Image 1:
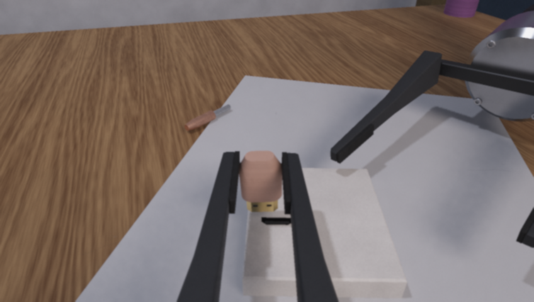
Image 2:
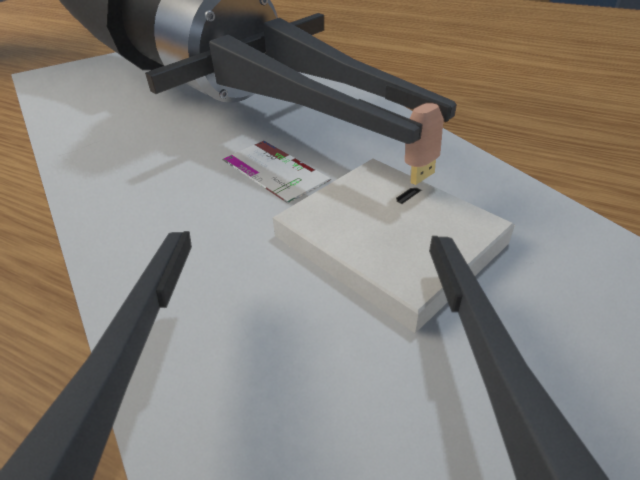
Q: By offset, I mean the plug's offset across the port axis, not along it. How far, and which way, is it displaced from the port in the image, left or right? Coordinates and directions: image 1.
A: 6.7 mm left
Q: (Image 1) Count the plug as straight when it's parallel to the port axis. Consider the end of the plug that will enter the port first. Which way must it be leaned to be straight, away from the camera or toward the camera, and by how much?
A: Toward the camera, 5°
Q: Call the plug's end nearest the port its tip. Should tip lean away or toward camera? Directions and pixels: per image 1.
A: toward
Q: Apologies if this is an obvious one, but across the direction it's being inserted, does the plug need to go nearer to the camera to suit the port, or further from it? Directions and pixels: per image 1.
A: nearer
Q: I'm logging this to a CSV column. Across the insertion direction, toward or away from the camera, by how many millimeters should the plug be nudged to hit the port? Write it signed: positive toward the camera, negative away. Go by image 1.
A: 1.3
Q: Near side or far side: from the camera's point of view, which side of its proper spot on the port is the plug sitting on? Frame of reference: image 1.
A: Far side
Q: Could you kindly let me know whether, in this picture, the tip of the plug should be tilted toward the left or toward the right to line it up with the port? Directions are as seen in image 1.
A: The tip should be tilted toward the left.
